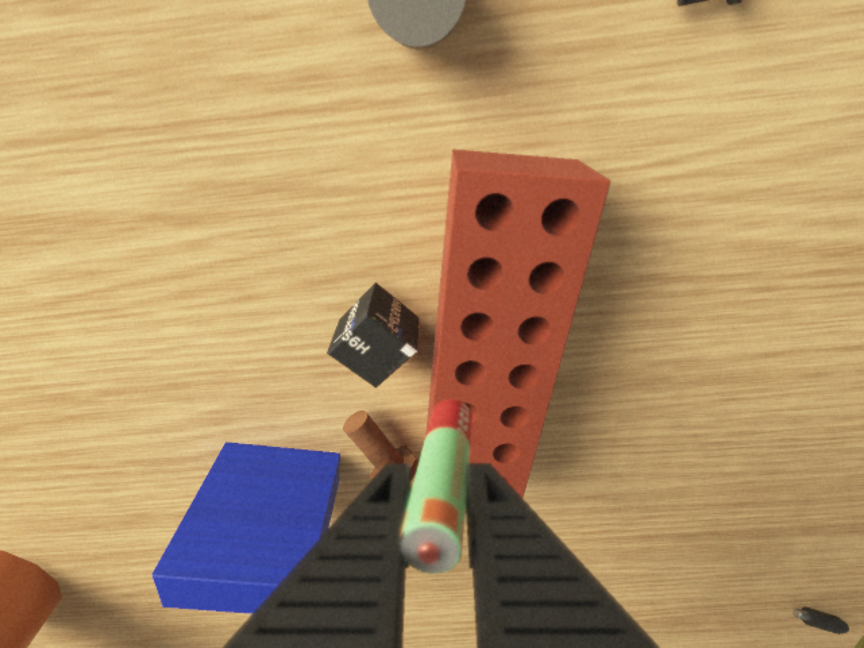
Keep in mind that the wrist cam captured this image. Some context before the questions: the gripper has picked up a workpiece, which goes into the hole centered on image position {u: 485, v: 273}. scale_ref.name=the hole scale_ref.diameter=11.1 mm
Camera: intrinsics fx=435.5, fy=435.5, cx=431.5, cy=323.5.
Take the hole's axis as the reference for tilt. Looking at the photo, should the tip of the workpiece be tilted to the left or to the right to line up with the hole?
To the left.

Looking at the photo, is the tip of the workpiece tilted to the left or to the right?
To the right.

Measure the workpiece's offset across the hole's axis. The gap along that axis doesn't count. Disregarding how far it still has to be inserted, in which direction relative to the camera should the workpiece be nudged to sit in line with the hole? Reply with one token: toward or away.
toward

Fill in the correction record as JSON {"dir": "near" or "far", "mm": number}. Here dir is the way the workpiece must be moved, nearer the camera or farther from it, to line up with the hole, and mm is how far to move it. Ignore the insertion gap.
{"dir": "near", "mm": 20.6}

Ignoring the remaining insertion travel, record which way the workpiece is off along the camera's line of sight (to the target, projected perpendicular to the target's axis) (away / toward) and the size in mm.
Away, 20.6 mm

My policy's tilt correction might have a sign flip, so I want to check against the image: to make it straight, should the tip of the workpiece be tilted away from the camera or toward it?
The tip should be tilted toward the camera.

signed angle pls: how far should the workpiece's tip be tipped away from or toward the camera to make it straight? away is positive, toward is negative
-14.1°

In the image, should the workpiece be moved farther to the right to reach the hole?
Yes

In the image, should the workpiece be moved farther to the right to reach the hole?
Yes
